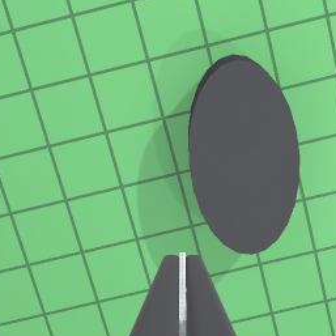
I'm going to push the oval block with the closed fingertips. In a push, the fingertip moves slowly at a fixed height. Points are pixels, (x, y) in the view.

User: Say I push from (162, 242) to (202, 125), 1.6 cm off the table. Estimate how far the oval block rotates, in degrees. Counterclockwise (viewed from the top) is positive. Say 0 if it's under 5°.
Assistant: -17
